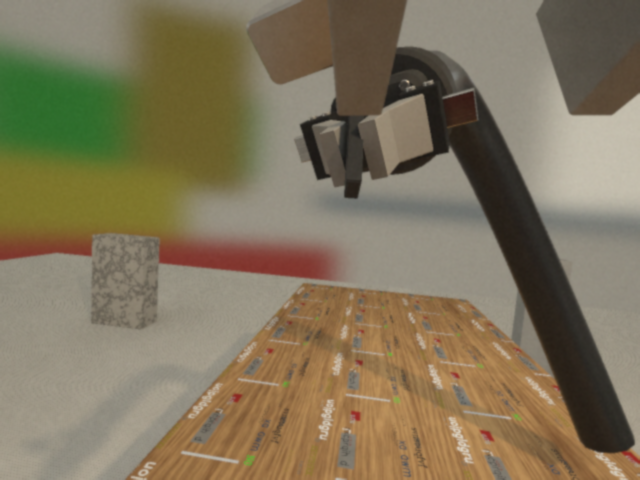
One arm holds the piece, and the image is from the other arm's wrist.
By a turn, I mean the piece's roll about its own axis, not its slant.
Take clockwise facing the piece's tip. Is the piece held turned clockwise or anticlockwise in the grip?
Clockwise
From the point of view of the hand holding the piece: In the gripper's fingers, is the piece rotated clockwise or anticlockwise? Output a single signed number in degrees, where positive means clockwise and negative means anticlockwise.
-27
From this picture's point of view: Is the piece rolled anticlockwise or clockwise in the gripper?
Clockwise
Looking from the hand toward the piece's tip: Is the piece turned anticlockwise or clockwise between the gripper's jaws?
Anticlockwise
